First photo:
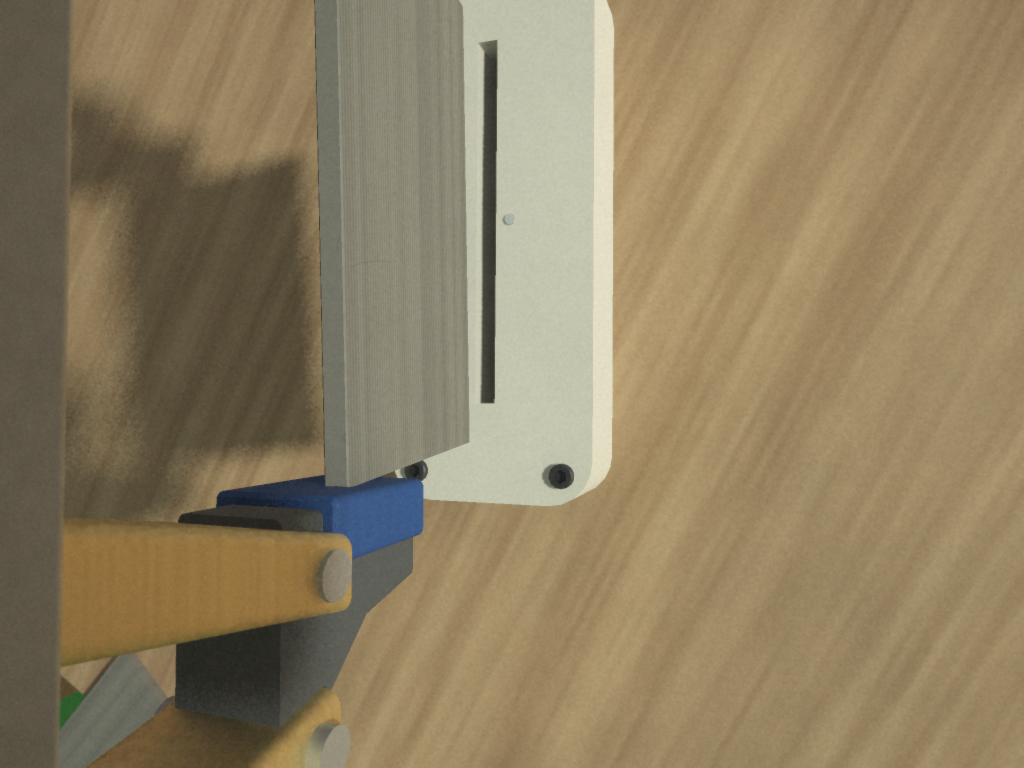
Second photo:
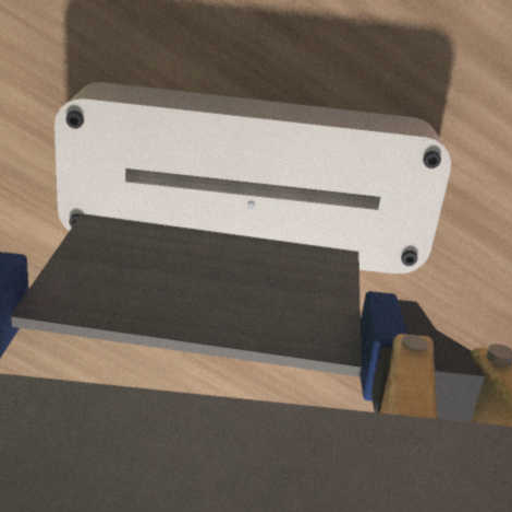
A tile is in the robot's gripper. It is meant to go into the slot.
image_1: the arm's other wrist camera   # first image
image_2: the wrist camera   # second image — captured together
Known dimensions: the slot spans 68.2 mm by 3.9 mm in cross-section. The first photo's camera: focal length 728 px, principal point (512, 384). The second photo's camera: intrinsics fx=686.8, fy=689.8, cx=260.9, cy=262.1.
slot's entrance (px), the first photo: (486, 221)
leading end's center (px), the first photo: (458, 227)
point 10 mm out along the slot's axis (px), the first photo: (465, 207)
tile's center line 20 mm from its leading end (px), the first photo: (409, 200)
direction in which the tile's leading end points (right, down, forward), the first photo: [0.24, -0.04, 0.97]
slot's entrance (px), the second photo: (252, 189)
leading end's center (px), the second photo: (218, 236)
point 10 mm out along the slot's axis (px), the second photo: (250, 204)
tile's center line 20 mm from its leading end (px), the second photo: (203, 283)
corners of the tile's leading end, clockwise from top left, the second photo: (82, 212), (358, 250), (356, 260), (82, 223)
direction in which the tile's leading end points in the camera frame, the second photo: [0.11, -0.53, 0.84]
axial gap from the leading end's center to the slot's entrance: 0.0226 m
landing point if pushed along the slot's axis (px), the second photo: (226, 200)
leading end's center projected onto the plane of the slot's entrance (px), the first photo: (506, 255)

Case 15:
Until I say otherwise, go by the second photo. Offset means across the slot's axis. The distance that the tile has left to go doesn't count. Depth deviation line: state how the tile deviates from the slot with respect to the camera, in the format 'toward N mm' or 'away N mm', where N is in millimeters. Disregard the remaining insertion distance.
away 4.4 mm

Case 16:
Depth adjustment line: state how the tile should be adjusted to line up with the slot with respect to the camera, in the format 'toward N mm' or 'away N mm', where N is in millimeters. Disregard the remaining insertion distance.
toward 4.4 mm

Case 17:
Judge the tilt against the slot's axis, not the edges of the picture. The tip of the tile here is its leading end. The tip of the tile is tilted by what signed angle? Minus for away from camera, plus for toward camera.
+5°

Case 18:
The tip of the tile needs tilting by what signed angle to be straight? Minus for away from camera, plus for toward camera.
-5°

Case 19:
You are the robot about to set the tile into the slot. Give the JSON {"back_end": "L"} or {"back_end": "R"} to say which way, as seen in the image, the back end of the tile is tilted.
{"back_end": "L"}

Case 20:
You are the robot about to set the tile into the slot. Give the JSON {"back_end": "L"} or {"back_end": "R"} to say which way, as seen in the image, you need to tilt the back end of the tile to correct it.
{"back_end": "R"}

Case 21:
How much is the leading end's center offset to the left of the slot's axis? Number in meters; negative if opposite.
0.0063

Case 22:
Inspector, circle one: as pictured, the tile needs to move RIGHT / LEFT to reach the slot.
Right
